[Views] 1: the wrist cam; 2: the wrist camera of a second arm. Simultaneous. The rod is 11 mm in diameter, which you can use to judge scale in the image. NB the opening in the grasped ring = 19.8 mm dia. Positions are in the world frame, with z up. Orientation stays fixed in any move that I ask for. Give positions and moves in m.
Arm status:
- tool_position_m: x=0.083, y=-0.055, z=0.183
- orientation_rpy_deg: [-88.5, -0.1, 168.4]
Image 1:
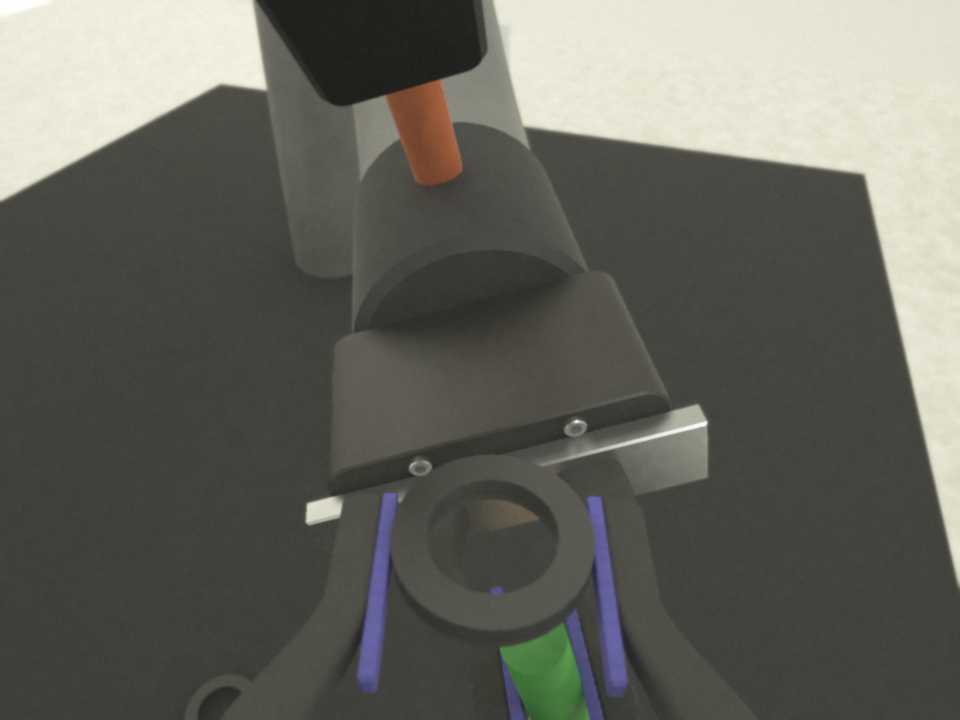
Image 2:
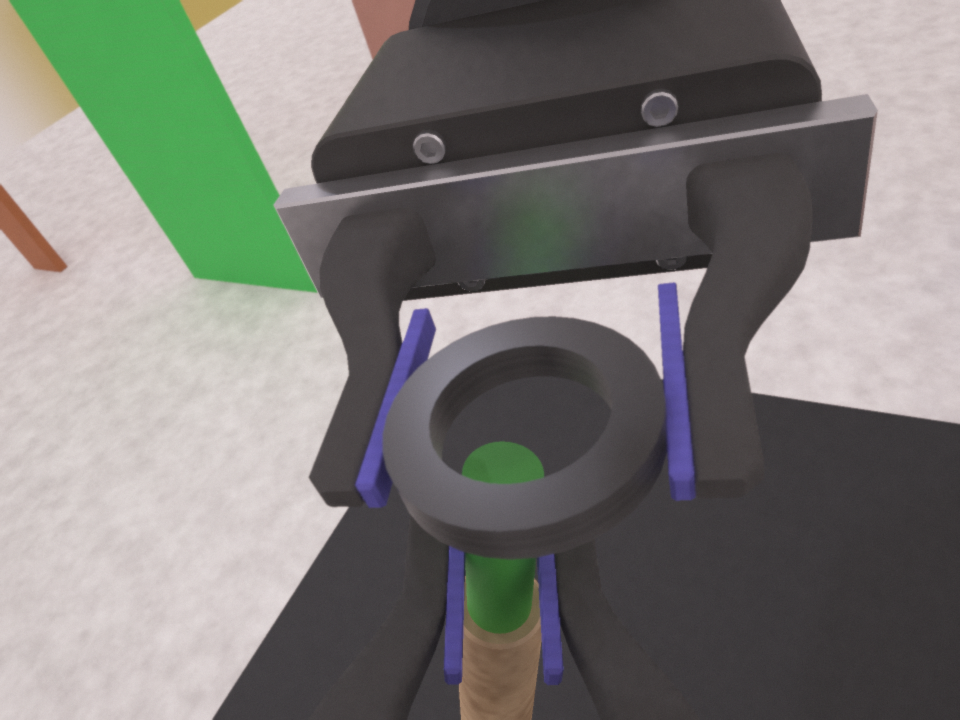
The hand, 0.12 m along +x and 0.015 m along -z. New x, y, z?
x=0.203, y=-0.055, z=0.168
